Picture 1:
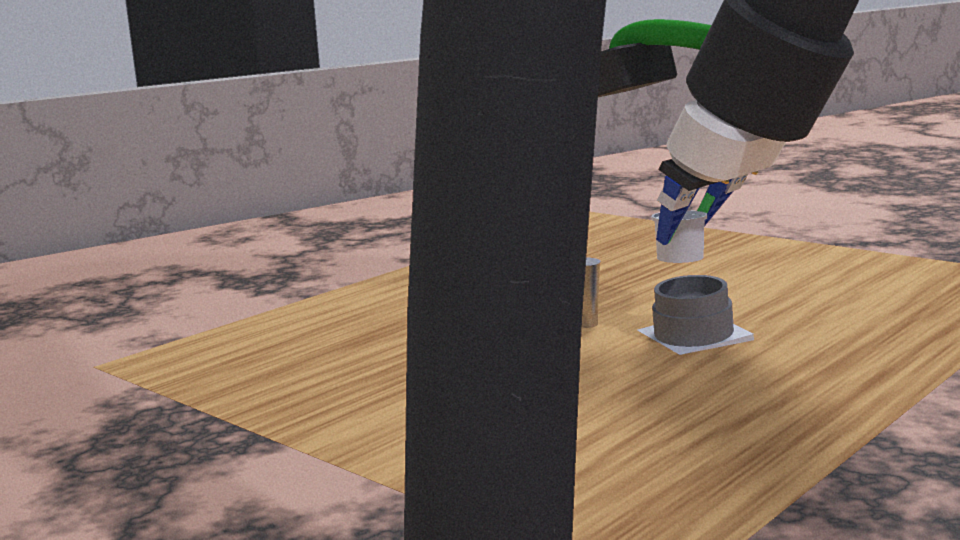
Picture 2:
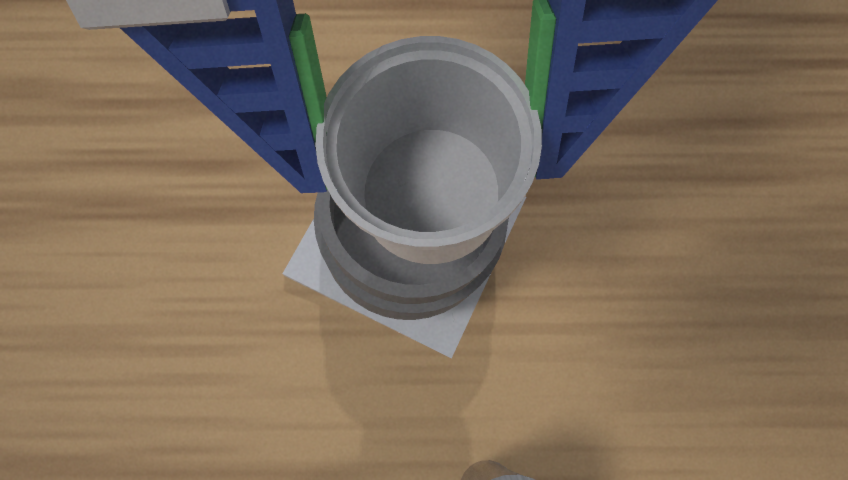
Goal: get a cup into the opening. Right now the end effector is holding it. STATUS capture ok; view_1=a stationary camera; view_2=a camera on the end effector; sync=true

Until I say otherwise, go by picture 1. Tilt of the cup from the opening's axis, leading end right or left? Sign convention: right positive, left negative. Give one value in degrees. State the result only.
-3
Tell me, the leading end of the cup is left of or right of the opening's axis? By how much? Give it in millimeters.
4.6 mm left
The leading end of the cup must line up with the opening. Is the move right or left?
Right
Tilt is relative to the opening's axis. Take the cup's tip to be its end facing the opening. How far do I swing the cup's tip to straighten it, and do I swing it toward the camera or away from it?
5°, away from the camera
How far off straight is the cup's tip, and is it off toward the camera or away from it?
5°, toward the camera
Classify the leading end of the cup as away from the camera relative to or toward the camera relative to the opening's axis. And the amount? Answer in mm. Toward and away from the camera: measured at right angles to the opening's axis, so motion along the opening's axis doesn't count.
0.6 mm away
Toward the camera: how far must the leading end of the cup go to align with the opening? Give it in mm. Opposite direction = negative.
0.6
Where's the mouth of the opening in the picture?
(690, 286)
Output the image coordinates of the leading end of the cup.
(680, 257)
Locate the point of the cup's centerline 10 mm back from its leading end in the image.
(679, 240)
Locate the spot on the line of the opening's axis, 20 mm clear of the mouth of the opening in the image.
(688, 253)
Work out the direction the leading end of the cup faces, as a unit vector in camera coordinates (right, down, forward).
[0.06, 0.97, 0.22]
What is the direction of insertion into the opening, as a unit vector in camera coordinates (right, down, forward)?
[0.13, 0.95, 0.30]
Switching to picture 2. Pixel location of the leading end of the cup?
(431, 193)
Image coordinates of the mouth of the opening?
(414, 201)
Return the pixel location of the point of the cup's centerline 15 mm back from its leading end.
(429, 163)
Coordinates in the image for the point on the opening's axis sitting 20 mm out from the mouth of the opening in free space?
(420, 167)
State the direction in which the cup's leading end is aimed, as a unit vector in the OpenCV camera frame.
[0.03, 0.22, 0.98]
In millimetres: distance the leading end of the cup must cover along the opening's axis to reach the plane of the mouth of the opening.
17.7 mm
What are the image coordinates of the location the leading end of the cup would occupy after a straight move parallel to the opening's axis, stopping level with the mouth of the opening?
(424, 220)
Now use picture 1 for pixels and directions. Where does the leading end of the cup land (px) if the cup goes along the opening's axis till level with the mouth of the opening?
(682, 286)
